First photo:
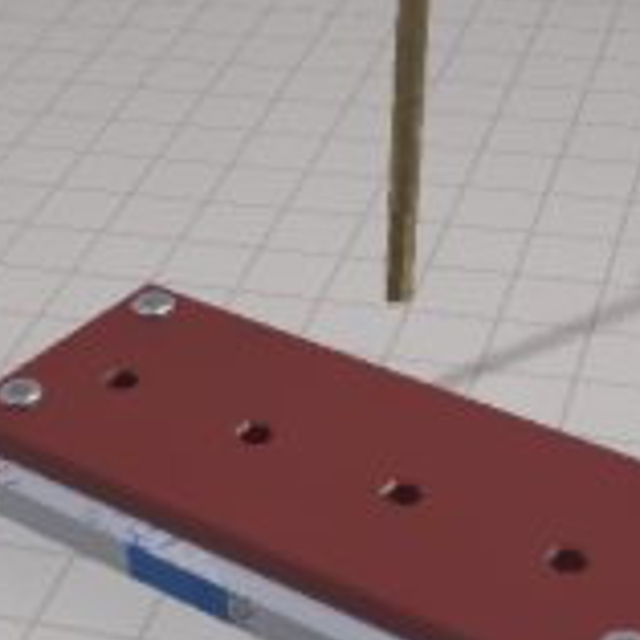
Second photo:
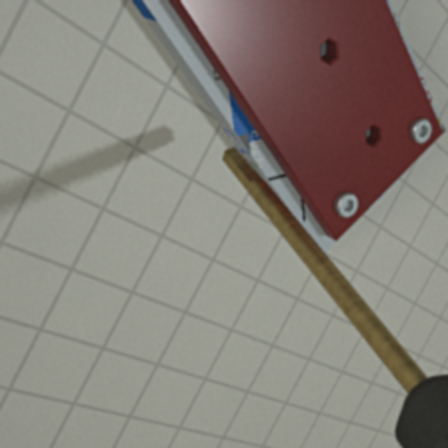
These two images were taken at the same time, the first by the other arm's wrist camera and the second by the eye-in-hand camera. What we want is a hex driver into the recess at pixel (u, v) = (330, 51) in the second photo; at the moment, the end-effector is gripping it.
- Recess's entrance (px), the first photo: (256, 432)
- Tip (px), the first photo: (398, 301)
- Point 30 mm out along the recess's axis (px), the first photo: (243, 157)
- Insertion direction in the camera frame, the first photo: [0.06, 0.71, 0.70]
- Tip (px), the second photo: (231, 155)
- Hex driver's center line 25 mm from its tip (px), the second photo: (300, 241)
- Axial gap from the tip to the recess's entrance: 3 mm
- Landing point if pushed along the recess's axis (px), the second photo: (222, 151)
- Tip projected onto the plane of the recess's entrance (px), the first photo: (397, 322)
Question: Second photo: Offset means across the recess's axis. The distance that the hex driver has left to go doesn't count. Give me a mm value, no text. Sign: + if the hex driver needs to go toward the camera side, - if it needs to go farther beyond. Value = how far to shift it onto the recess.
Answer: -15
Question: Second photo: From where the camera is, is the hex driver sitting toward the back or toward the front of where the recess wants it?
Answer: front
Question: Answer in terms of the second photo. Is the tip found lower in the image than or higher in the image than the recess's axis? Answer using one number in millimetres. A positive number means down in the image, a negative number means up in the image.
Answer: 22
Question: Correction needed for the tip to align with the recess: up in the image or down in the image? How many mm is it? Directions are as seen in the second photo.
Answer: 22 mm up
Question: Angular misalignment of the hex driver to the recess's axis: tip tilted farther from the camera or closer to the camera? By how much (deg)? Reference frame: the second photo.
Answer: 2.0 deg farther
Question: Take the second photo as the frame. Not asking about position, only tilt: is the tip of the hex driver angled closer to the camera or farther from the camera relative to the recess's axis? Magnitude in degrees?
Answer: 2.0 deg farther
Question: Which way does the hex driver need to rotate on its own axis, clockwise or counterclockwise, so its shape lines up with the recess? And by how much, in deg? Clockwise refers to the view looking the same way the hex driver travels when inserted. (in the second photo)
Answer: 14.8 deg counterclockwise
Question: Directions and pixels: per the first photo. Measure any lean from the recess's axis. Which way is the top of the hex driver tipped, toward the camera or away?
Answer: away
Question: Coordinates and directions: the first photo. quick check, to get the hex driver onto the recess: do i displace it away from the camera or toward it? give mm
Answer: toward the camera, 21 mm
